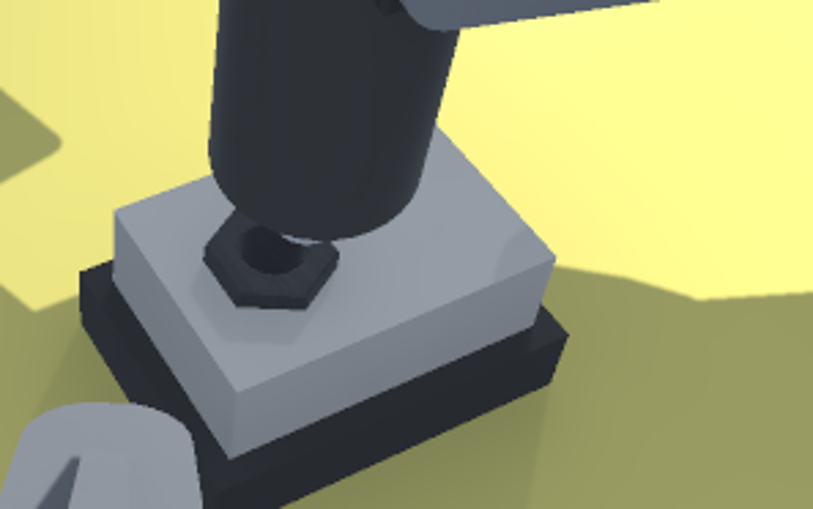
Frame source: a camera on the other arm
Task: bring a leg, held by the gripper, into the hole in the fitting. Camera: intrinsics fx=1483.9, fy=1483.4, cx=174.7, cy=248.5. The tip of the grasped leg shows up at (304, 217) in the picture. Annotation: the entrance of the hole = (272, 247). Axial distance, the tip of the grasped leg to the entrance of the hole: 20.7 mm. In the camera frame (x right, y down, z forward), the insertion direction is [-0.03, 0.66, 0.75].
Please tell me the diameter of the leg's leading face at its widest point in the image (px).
67
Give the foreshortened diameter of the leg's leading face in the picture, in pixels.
54
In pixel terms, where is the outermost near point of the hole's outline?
(268, 272)
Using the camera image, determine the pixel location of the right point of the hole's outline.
(305, 252)
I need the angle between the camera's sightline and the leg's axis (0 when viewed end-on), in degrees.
36.2
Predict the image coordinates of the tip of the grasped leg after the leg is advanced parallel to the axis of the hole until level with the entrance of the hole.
(287, 329)
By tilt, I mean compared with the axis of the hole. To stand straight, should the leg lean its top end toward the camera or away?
away
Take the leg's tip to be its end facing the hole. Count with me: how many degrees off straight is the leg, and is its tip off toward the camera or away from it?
6.5 degrees, away from the camera.
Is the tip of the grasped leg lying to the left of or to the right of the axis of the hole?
Right
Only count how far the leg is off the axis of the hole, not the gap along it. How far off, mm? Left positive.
-3 mm
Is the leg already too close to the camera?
Yes
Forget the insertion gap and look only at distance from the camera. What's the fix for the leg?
Move it away from the camera.
